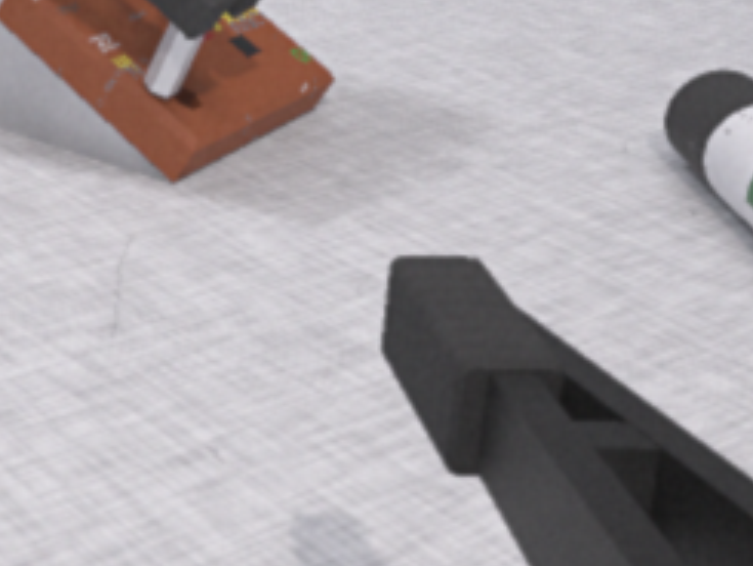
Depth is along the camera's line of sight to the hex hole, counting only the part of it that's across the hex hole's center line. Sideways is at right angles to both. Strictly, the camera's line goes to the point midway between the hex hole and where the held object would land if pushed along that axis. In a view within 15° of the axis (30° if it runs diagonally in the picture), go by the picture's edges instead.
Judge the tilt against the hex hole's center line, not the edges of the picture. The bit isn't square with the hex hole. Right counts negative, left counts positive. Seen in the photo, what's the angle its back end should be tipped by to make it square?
-7.0°
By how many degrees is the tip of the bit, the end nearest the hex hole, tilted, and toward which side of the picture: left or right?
7.0° to the right
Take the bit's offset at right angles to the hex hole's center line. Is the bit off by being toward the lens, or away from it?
Toward the lens, 5 mm.
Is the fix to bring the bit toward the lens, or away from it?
Away from the lens, 5 mm.
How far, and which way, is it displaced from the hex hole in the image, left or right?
5 mm left
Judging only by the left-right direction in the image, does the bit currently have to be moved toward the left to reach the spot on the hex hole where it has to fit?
No
